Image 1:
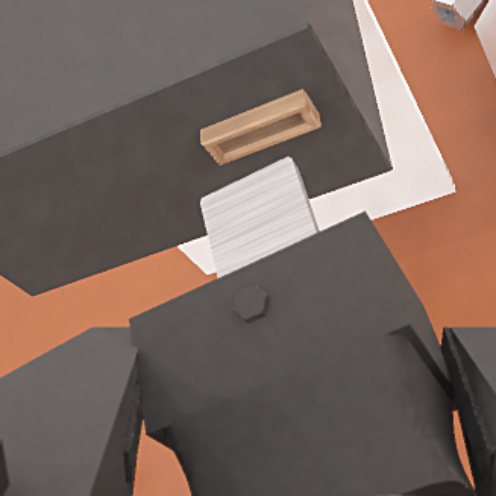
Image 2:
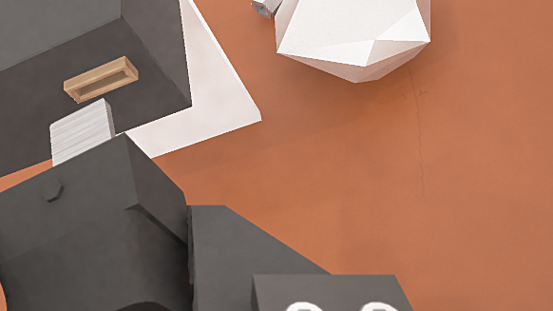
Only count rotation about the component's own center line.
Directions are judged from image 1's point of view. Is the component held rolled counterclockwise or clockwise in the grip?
Counterclockwise
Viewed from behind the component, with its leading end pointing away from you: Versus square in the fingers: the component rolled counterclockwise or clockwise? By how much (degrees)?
25° counterclockwise
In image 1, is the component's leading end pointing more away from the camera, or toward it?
Away
